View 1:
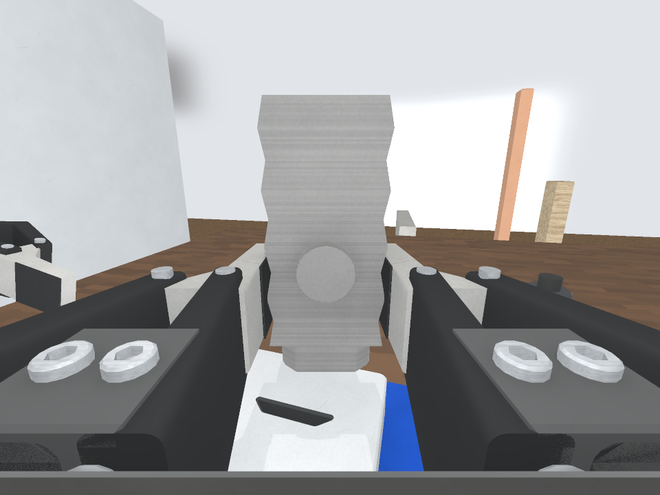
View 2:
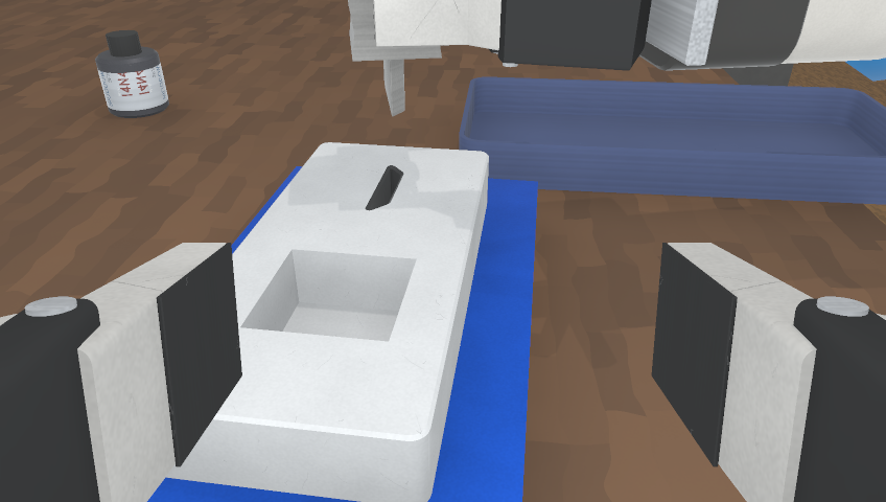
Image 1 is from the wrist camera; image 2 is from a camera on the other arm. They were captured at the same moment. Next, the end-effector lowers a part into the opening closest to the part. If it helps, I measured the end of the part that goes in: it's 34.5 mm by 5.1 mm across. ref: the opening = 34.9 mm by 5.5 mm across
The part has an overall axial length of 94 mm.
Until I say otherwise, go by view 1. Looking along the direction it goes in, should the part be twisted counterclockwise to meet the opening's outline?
No.

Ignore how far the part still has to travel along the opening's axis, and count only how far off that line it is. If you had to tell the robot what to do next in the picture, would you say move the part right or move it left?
I'd say move it left.

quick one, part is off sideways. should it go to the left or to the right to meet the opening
to the left

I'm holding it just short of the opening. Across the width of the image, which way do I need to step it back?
To the left.

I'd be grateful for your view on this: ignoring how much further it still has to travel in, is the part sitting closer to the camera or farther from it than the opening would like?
closer

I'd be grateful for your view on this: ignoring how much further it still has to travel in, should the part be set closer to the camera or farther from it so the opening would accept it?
farther

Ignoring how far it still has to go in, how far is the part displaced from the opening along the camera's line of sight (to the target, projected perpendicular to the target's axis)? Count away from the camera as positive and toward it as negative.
-6.2 mm
